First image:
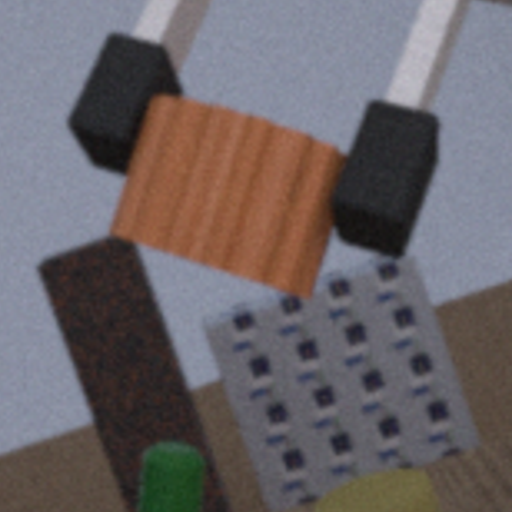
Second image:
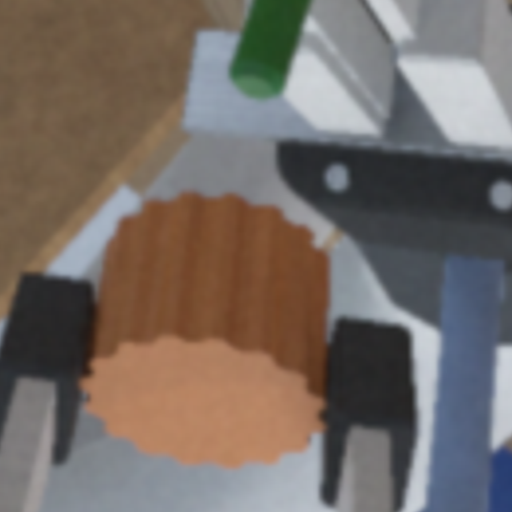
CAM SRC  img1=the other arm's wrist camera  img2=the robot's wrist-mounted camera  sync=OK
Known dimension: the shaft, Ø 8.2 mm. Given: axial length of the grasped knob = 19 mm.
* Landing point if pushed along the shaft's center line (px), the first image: [189, 452]
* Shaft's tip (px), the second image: [254, 88]
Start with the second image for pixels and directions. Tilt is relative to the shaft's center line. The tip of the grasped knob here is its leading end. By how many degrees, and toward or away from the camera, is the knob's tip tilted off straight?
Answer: 10 degrees, away from the camera.
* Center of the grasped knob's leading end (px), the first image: [208, 266]
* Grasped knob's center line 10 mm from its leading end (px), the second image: [209, 335]
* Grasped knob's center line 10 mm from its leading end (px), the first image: [232, 193]
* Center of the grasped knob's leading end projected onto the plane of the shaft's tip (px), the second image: [269, 96]
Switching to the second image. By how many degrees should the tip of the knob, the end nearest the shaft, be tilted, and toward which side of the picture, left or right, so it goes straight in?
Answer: 9° to the right
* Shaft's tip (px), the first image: [175, 447]
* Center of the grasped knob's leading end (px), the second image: [218, 261]
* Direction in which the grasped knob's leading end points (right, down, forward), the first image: [-0.31, 0.95, -0.03]
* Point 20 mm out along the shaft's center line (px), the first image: [190, 298]
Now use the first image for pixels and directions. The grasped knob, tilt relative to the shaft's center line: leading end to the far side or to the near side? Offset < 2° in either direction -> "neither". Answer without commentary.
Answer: Near side
